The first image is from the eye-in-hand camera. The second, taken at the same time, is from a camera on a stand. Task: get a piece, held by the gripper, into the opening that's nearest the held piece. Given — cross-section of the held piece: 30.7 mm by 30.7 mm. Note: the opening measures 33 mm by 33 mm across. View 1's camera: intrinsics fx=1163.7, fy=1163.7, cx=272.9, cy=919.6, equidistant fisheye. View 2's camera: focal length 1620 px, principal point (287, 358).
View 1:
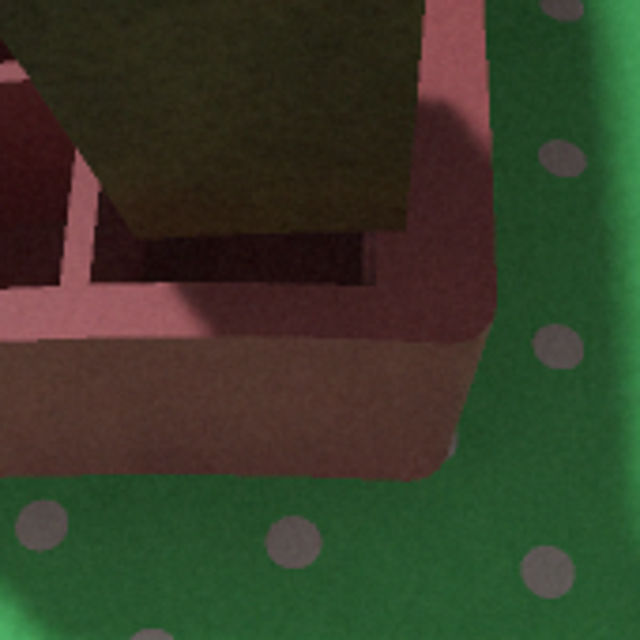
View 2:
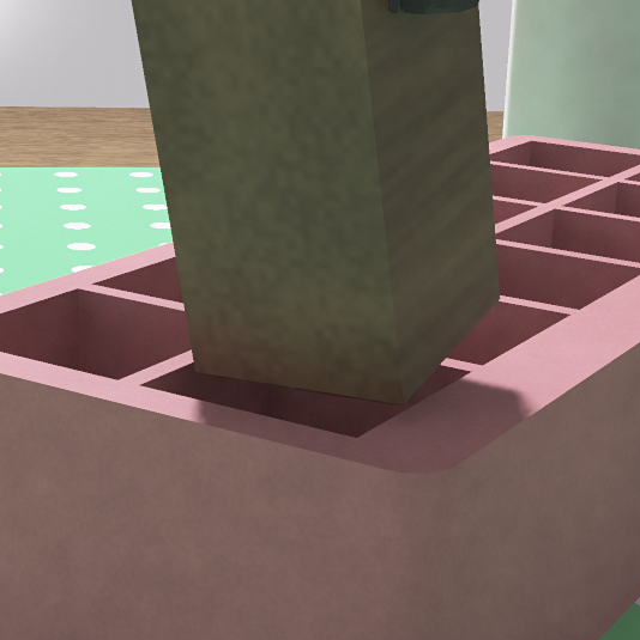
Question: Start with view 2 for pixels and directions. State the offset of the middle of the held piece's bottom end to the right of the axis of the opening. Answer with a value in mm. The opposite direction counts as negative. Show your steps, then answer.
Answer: Lower end at (351, 339), opening at (309, 378)
Gap along the axis ≈ 5.2 mm
Pushed straight in, it lands at (349, 376)
Its miss has a component of 39.5 px to the right
Scale that way ≈ 7.36 px/mm
Offset = 39.5 / 7.36 = 5.4 mm
Answer: 5.4
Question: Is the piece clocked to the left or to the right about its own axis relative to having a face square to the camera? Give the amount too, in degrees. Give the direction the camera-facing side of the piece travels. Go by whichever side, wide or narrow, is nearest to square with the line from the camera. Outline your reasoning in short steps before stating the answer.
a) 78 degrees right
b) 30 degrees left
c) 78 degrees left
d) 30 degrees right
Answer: Across its lower end, its midline runs from (258, 327) to (449, 353)
Square to the camera, that would run from (244, 352) to (458, 326)
So it's rolled about 30° to the left
Answer: b
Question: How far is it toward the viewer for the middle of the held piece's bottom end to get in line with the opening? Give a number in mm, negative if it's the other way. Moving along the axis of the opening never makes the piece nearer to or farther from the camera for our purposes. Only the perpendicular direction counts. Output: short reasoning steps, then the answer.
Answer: View 2: lower end at (351, 339), opening at (309, 378)
View 1: lower end at (269, 119), opening at (237, 170)
Let g be the gap along the axis, d the offset away from view 2's camera, and s the offset to the right in view 2
s ≈ 5.4 mm
In view 2 it looks 5.5 mm out along the axis: 0.95 g + 0.31 d = 5.5
In view 1 it looks 6.0 mm out along the axis: 0.58 g + 0.76 d + 0.31 s = 6.0
Solving: g = 5.2 mm, d = 1.7 mm
Answer: 1.7
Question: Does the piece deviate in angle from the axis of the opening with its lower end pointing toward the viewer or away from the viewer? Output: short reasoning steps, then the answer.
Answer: If it were straight, the piece would be seen about 73° from end-on
It's seen about 63° from end-on
Its top leans 73 - 63 = 10° toward the viewer, so its lower end points away from the viewer
Answer: Away
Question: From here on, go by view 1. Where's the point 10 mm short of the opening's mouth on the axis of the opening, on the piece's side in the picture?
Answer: (233, 122)
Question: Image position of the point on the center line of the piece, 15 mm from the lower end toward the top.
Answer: (257, 65)
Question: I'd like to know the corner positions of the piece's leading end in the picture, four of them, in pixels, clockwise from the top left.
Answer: (148, 26), (392, 16), (398, 227), (144, 235)
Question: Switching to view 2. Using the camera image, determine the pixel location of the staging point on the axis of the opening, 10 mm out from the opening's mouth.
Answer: (312, 307)
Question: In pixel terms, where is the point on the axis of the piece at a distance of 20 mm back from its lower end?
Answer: (334, 203)
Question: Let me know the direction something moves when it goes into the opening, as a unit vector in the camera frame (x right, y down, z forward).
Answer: [-0.04, 0.95, 0.30]
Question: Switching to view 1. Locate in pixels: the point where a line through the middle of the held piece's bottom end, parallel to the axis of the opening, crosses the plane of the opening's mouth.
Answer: (270, 143)
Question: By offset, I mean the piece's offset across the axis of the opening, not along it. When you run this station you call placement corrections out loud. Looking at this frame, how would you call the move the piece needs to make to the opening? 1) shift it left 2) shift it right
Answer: 1
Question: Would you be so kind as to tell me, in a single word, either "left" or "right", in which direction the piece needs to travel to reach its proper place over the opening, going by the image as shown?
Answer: left
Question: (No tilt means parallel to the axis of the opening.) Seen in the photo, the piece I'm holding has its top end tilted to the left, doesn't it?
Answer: Yes
